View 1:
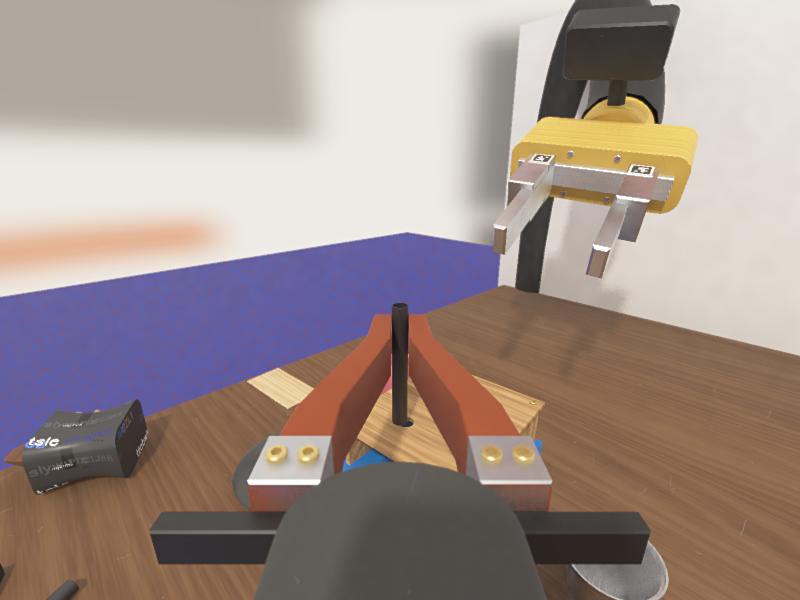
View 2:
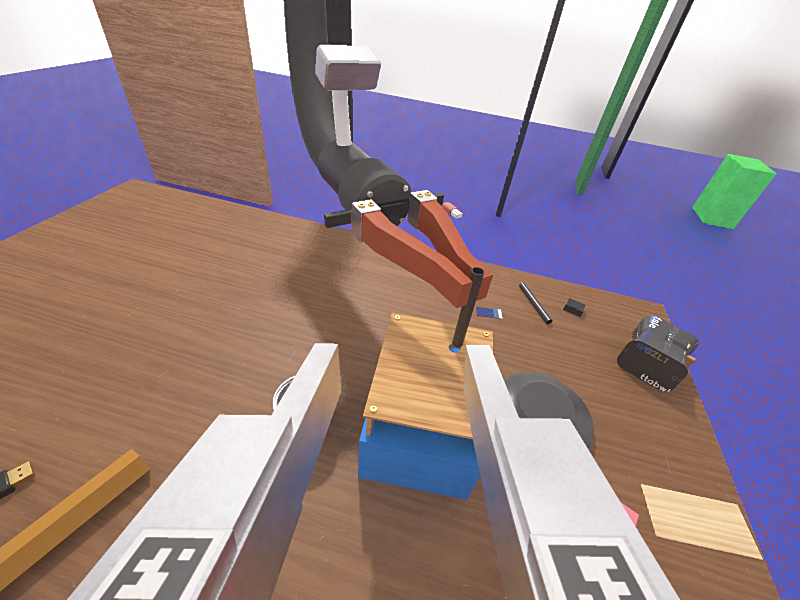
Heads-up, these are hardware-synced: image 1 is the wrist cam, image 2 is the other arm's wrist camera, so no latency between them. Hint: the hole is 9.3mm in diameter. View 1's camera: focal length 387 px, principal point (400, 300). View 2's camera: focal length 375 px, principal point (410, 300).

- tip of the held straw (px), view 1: (399, 420)
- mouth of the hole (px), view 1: (405, 422)
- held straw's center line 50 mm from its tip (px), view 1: (399, 341)
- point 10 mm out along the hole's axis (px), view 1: (406, 407)
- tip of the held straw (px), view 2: (457, 343)
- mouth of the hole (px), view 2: (454, 348)
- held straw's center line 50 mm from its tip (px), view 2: (471, 294)
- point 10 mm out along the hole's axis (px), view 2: (457, 339)
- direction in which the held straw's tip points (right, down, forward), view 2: [-0.11, 0.74, 0.66]
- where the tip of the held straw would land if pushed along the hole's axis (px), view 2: (456, 345)
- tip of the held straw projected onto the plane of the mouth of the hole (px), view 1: (399, 423)
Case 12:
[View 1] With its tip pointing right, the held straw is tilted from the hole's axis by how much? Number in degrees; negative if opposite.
0
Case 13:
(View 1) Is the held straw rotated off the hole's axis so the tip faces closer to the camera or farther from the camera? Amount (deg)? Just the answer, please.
0 deg
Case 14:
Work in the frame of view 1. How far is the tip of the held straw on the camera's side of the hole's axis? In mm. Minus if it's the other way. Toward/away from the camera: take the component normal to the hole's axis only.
1.7
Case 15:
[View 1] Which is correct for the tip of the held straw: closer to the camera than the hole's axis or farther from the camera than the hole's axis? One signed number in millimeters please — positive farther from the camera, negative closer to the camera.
-1.7
